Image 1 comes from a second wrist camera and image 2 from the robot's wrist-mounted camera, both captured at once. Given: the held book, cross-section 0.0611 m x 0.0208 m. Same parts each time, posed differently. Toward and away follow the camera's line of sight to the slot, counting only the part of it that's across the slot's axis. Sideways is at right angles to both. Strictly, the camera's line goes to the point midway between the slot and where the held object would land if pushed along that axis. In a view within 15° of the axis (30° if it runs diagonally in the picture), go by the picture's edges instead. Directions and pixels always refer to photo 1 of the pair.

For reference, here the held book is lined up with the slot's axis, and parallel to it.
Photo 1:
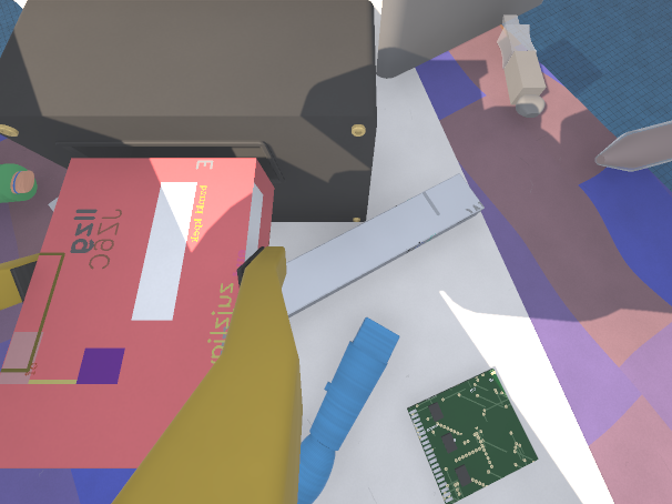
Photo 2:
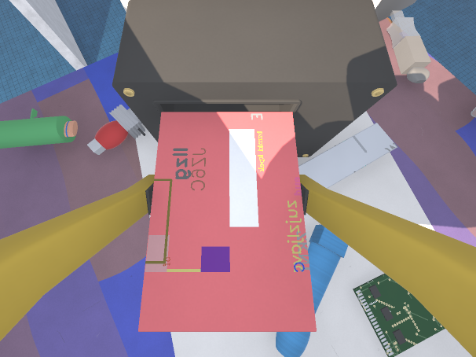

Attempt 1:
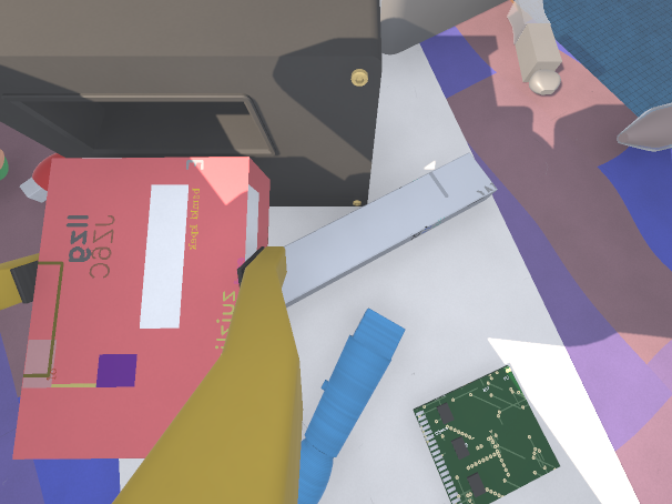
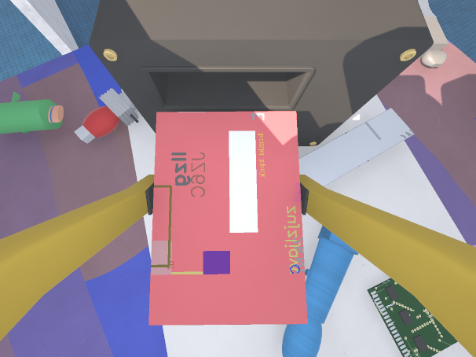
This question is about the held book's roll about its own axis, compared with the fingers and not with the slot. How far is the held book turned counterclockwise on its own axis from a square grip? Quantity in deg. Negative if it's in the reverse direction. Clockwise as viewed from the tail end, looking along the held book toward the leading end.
0
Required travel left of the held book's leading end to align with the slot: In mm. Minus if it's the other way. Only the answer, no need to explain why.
+6.0
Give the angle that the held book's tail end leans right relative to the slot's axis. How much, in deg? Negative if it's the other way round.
+6
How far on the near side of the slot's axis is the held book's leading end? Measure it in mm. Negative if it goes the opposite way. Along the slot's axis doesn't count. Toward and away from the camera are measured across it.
-8.1
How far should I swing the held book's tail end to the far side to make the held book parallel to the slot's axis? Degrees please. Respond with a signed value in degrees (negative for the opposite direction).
-7
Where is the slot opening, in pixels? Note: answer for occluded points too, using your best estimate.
(158, 131)
